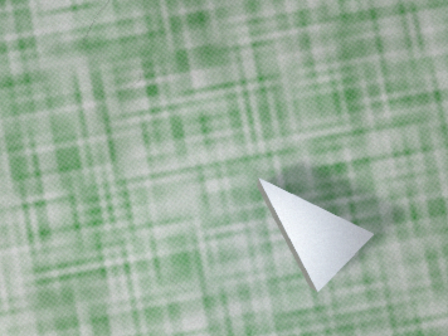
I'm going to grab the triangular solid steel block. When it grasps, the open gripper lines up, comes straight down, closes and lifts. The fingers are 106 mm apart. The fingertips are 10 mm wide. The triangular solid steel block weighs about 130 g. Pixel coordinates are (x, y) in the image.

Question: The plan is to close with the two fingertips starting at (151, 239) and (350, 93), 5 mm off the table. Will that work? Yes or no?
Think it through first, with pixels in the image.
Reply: Way in: clear.
Between the pads: nothing. They close 3 mm to the side of it.
Answer: No
